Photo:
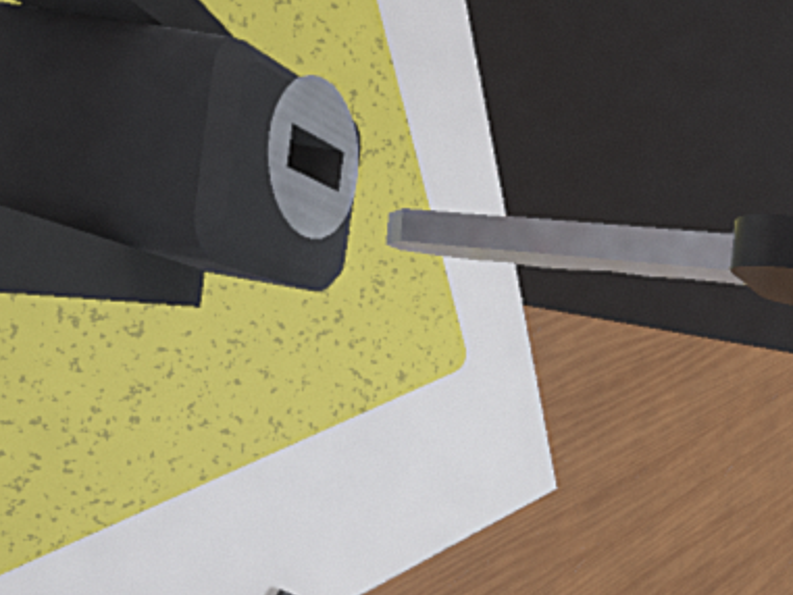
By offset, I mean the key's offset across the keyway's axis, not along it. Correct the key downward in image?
No
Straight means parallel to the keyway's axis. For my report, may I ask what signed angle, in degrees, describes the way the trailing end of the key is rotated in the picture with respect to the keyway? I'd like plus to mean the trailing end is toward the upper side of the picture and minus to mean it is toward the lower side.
+4°
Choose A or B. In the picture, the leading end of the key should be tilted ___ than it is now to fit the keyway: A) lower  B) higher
B
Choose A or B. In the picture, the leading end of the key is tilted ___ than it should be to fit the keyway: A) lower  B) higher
A
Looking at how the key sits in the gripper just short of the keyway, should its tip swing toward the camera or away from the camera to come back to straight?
Its tip should swing 5° toward the camera.
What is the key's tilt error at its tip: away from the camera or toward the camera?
The tip is off by 5° away from the camera.
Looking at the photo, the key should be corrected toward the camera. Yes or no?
Yes
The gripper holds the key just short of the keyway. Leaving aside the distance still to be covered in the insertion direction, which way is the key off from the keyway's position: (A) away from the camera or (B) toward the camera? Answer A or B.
A
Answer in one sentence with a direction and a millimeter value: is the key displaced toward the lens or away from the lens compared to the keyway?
It is displaced 3.6 mm away from the lens.
